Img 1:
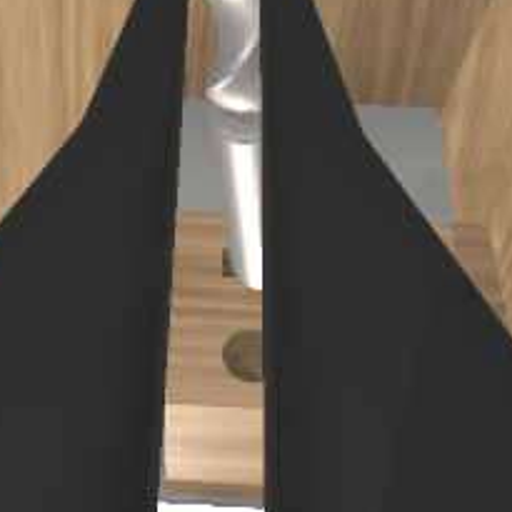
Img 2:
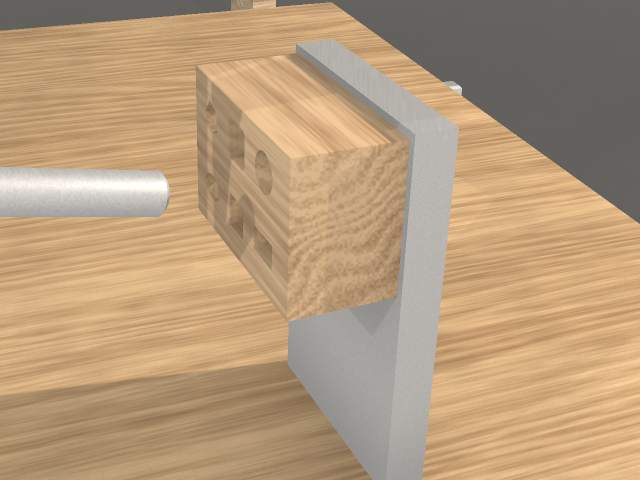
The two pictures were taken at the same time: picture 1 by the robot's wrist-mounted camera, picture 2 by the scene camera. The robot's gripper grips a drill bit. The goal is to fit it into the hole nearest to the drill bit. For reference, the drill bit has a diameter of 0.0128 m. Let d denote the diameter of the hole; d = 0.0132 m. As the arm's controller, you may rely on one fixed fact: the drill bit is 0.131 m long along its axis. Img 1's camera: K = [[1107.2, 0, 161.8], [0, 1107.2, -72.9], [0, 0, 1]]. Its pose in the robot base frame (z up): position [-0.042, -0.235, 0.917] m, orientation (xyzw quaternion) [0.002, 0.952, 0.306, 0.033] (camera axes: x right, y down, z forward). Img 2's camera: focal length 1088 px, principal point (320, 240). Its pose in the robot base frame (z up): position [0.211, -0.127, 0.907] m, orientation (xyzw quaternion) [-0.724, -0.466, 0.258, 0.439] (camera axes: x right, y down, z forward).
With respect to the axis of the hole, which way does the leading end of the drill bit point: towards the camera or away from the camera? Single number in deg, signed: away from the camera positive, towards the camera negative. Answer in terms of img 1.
13
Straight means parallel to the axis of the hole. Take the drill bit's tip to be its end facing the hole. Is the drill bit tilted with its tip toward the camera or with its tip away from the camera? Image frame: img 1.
It's tilted 13° with its tip away from the camera.
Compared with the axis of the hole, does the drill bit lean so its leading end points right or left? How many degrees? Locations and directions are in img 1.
right, 4 degrees
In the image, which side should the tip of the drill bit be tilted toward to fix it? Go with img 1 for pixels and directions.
Left
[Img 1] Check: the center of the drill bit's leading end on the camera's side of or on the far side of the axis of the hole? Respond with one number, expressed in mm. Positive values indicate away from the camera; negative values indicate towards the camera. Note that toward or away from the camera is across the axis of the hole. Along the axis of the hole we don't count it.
2
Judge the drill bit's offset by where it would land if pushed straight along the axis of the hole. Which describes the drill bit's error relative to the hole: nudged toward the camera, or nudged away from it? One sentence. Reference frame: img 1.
It's nudged away from the camera.
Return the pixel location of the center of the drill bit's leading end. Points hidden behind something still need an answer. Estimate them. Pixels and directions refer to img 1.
(262, 262)
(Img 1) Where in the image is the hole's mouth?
(252, 355)
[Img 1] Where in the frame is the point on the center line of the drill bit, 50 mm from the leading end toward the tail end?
(248, 135)
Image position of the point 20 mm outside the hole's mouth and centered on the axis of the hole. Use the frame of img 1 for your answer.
(255, 299)
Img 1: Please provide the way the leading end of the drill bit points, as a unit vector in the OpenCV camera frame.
[0.12, 0.66, 0.74]
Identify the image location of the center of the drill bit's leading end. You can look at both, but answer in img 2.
(161, 193)
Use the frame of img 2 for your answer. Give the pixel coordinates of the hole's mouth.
(263, 172)
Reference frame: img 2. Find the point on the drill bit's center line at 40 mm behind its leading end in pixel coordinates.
(19, 192)
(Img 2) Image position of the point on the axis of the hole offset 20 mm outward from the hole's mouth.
(197, 183)
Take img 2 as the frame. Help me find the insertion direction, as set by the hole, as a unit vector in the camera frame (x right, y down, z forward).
[0.91, -0.18, 0.39]
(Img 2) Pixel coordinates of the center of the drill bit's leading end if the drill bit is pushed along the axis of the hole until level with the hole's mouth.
(262, 177)
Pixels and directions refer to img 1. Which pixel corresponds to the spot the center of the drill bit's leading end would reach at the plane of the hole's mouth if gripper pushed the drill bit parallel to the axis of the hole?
(256, 348)
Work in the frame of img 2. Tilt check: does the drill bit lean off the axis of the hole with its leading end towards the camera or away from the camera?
away
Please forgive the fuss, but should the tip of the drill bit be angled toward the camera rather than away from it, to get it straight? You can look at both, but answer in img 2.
Yes
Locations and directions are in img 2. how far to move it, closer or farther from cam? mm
closer, 2 mm
